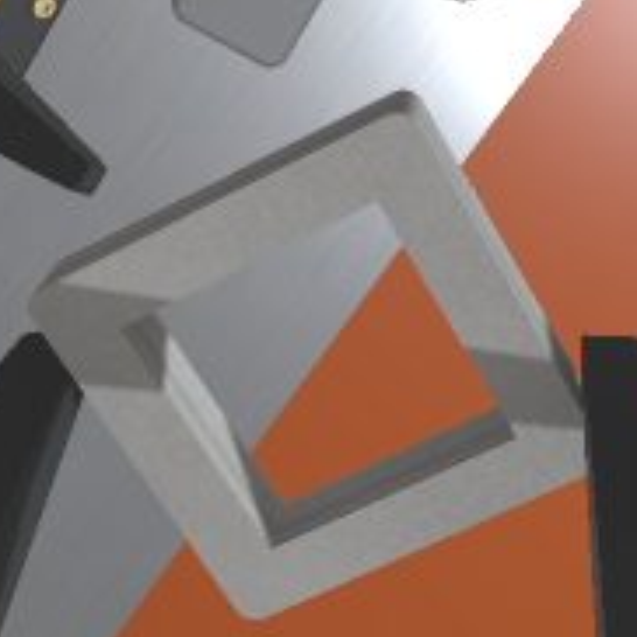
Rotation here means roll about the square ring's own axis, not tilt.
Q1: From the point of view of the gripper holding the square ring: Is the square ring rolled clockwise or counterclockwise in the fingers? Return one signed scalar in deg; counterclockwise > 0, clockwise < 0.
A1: 28
